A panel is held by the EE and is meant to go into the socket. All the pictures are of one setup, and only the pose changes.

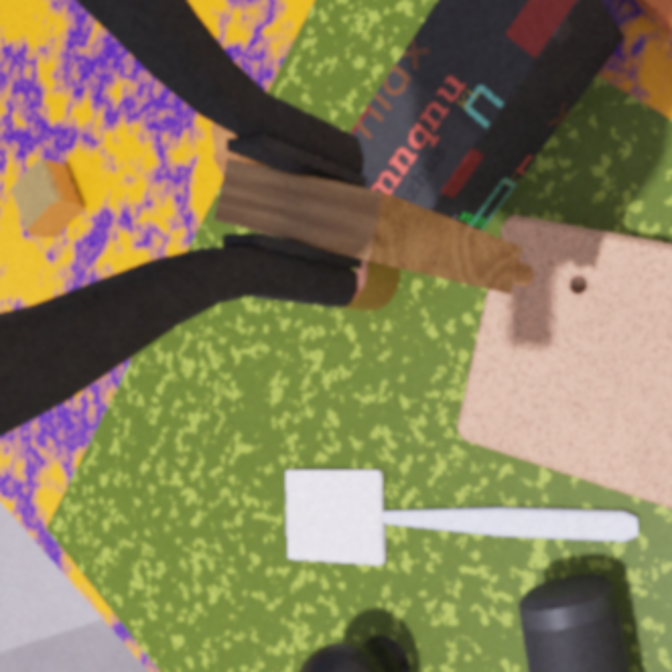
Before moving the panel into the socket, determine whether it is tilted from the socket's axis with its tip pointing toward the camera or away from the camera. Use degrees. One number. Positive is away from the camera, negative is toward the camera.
0
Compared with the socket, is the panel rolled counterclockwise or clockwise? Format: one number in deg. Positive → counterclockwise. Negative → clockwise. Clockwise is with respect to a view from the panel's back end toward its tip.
-1
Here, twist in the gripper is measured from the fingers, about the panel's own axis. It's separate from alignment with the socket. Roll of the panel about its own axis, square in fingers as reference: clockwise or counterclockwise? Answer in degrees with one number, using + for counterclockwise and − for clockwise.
-13
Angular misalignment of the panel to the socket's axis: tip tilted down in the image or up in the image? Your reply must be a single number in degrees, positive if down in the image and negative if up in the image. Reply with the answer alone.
0
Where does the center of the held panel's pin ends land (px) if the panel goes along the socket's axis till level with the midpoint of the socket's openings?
(554, 286)
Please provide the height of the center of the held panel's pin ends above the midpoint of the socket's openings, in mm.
33

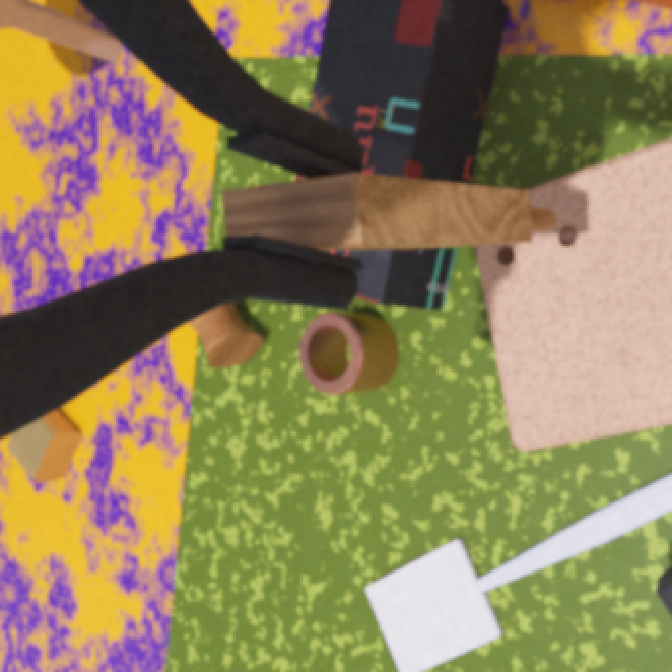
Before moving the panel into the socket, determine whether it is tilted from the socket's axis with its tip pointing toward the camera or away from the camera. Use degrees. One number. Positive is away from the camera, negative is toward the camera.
-4
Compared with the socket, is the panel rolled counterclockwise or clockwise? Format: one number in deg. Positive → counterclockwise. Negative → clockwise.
-14
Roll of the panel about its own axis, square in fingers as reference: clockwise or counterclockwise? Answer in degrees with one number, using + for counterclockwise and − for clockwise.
-1
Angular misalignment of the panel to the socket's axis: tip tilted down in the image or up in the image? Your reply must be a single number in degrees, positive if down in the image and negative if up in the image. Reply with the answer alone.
-11
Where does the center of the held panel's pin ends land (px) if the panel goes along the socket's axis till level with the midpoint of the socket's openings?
(559, 238)
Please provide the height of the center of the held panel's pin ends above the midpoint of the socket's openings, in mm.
21

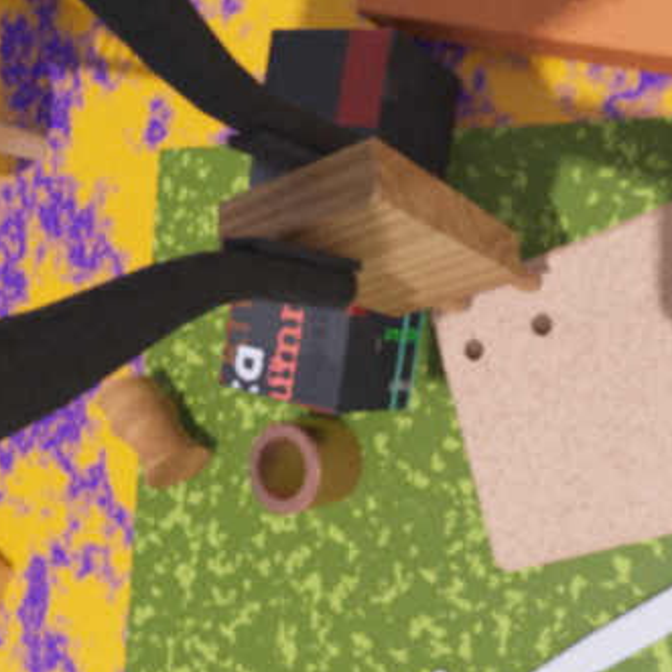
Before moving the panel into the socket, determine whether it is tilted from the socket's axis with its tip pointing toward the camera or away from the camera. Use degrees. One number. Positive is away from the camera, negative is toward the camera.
-3
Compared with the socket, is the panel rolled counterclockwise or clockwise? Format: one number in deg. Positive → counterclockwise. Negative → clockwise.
-4
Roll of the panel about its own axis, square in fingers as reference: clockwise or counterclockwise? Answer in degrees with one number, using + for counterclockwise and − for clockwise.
15
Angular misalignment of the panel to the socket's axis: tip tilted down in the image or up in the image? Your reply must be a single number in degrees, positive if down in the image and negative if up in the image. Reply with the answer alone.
7
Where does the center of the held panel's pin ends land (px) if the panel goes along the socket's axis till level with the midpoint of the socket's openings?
(500, 296)
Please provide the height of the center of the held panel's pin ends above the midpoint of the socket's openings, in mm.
3

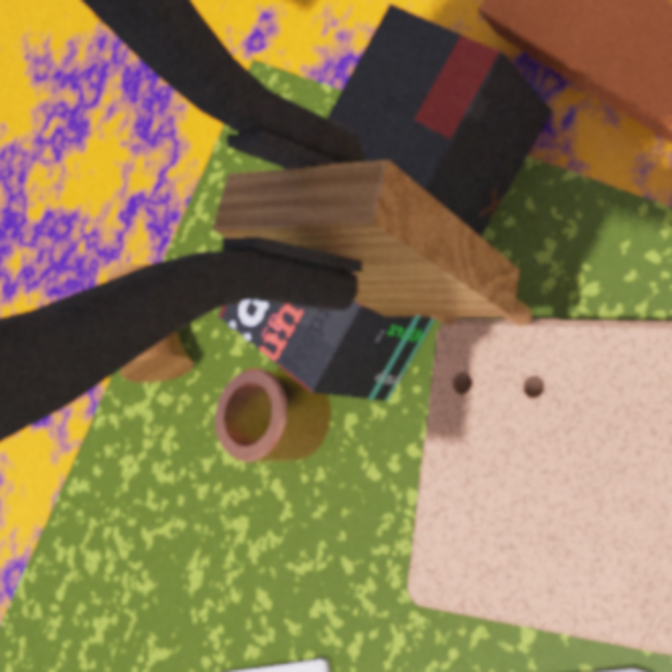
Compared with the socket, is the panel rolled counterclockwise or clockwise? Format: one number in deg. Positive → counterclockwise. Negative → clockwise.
0
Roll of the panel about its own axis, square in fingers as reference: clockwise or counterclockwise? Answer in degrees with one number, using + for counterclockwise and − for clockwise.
0
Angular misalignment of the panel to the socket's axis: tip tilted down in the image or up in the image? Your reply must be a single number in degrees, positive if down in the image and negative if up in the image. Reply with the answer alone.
7
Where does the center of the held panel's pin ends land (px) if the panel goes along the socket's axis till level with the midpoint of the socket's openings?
(496, 320)
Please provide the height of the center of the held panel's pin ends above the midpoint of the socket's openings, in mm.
4

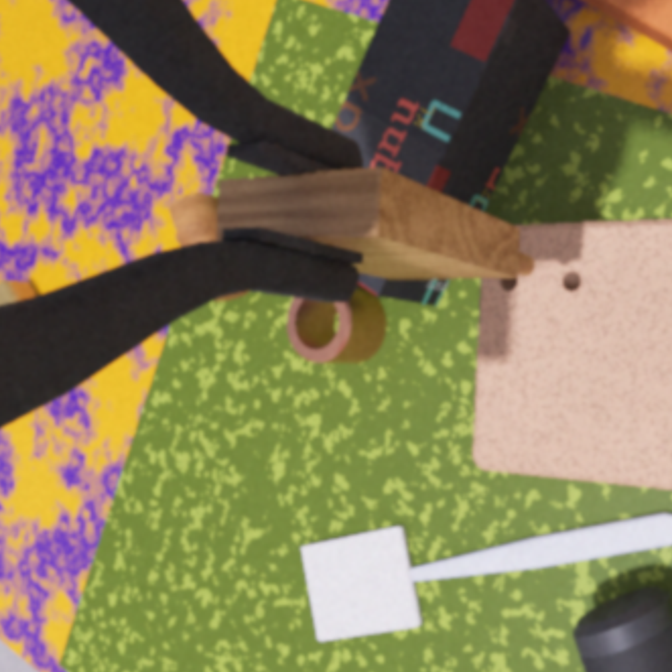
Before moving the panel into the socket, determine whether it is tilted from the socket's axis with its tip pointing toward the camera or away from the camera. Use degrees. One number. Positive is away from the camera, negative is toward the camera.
0
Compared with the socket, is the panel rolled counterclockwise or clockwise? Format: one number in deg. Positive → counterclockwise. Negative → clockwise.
0
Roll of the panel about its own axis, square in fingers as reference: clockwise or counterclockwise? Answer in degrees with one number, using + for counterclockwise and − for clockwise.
0
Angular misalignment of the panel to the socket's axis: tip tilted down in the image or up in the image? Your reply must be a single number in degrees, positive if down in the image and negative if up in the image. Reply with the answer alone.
0
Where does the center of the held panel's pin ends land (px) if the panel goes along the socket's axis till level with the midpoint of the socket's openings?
(539, 281)
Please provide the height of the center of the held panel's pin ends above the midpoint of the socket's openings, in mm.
24

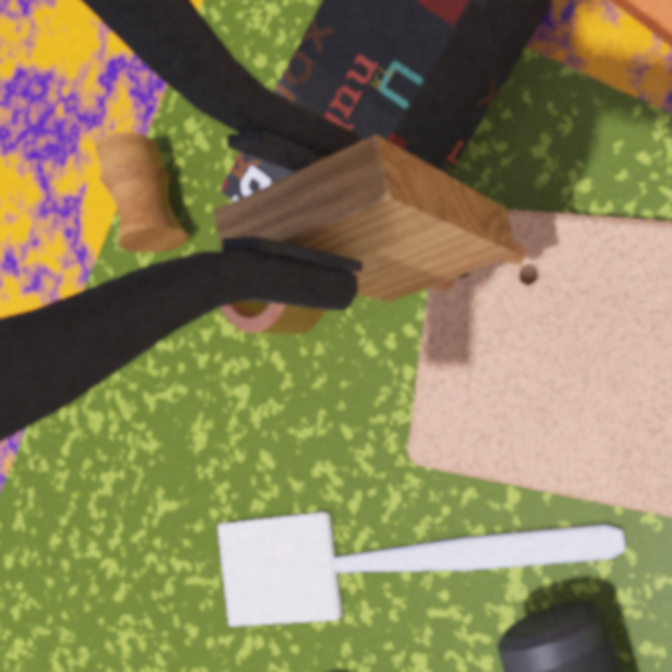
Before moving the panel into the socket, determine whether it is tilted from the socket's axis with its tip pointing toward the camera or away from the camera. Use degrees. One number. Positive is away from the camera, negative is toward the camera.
-1
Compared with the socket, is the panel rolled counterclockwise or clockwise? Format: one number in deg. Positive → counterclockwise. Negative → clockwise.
24
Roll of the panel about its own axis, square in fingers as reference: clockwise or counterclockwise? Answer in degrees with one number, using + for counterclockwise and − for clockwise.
19
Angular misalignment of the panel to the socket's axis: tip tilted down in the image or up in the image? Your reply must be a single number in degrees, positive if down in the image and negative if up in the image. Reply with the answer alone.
1
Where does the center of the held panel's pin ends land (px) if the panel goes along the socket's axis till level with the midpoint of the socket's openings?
(503, 275)
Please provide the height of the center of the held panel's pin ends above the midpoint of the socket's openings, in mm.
11

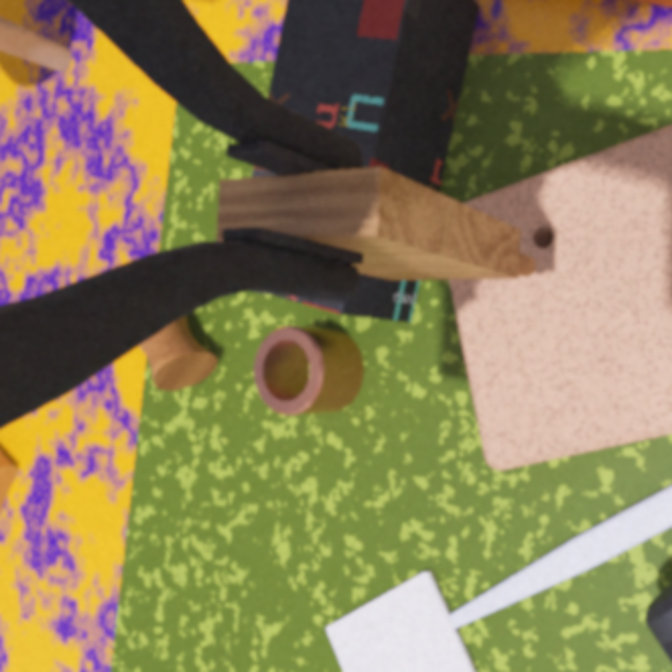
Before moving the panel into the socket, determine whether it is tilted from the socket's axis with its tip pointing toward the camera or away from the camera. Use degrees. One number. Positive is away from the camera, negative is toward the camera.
0
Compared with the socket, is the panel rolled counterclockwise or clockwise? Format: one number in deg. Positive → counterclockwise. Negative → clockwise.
-16
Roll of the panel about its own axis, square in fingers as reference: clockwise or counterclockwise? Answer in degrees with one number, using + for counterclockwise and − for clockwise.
0
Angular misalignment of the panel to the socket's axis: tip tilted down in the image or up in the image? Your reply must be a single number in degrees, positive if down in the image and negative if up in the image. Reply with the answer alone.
0
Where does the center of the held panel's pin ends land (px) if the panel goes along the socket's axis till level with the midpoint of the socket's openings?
(510, 273)
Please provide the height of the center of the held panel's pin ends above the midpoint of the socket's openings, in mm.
9

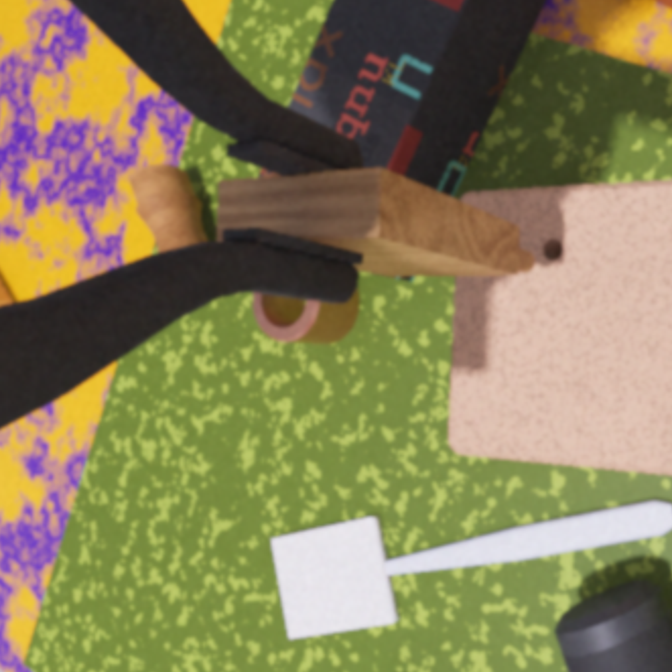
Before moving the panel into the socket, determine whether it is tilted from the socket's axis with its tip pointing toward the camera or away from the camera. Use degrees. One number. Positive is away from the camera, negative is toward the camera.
0
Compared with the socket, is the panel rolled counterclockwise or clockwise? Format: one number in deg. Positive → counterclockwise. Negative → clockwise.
0
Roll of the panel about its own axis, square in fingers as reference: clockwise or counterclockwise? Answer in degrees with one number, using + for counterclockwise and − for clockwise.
0
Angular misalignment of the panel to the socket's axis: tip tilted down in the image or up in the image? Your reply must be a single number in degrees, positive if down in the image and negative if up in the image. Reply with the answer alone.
-1
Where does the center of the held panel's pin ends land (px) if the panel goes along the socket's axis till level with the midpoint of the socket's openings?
(515, 270)
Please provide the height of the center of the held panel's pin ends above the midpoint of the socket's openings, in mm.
11
